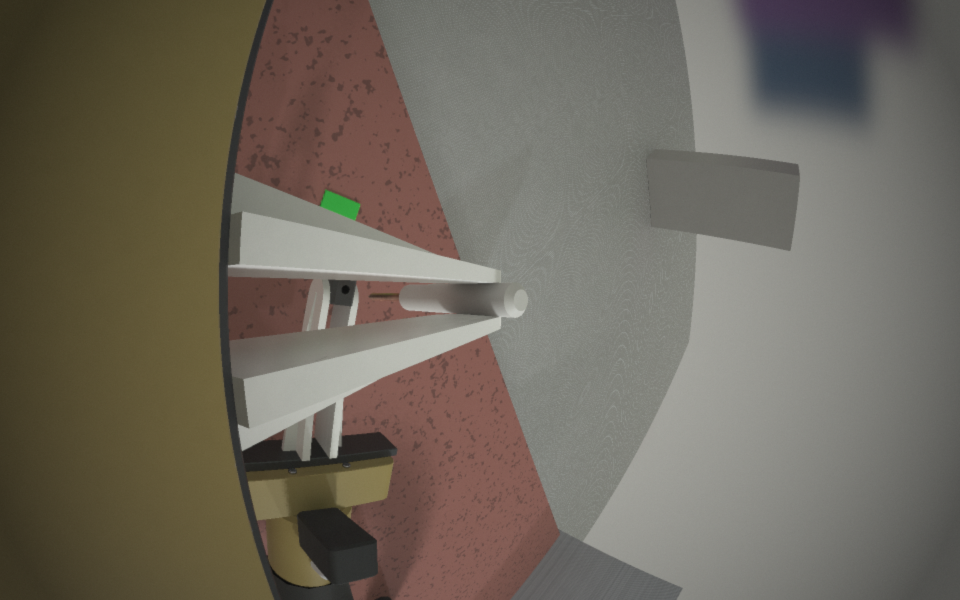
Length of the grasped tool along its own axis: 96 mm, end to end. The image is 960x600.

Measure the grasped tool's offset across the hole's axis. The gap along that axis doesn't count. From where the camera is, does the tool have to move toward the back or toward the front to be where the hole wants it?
front
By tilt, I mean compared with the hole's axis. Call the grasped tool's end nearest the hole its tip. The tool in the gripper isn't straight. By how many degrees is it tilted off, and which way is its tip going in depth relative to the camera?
4°, tip away from the camera
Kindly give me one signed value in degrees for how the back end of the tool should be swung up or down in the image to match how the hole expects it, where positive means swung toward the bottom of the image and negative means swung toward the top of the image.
+9°
